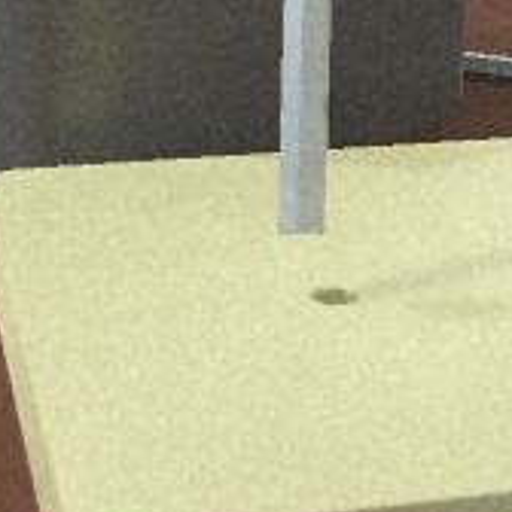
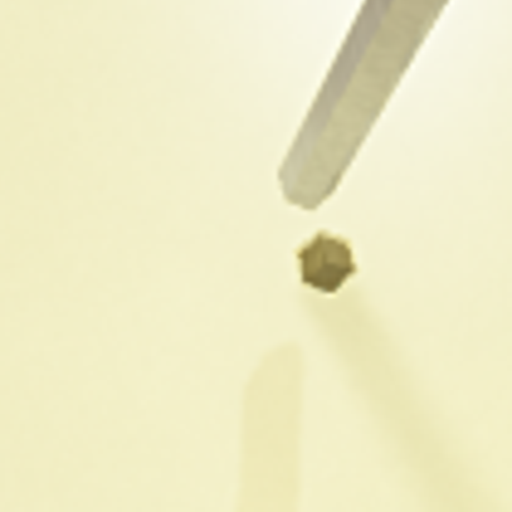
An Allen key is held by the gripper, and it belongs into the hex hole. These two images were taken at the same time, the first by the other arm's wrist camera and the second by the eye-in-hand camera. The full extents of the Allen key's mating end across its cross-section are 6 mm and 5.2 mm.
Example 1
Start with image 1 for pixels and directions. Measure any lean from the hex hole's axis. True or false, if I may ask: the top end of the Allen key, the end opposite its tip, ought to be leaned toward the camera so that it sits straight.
True
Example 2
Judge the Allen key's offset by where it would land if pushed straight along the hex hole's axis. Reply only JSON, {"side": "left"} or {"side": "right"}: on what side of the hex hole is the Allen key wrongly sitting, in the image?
{"side": "left"}
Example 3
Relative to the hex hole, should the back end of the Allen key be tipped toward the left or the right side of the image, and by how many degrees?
Toward the left side, 2 degrees
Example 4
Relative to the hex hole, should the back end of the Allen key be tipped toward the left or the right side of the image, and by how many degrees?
Toward the left side, 2 degrees
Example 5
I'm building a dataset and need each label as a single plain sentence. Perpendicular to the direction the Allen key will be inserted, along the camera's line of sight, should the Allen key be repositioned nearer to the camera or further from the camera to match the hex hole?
It should be repositioned further from the camera.
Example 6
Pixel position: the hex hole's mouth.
[335, 295]
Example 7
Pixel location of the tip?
[301, 234]
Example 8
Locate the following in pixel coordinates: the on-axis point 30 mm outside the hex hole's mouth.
[336, 62]
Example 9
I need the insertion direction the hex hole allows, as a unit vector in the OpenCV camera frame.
[-0.03, 0.93, 0.38]
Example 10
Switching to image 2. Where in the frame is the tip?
[304, 184]
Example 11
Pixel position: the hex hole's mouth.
[325, 261]
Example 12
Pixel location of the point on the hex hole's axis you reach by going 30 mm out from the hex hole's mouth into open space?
[287, 115]
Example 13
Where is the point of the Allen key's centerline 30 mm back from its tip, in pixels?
[386, 35]
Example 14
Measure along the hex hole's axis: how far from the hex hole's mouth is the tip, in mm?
9 mm
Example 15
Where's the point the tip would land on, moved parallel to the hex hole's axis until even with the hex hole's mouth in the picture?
[314, 222]
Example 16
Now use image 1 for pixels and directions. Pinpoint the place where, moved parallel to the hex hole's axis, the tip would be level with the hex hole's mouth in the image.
[301, 299]
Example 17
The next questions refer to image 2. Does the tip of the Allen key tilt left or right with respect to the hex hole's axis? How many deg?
Left, 19°
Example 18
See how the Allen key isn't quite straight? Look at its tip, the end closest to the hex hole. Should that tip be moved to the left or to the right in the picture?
Right
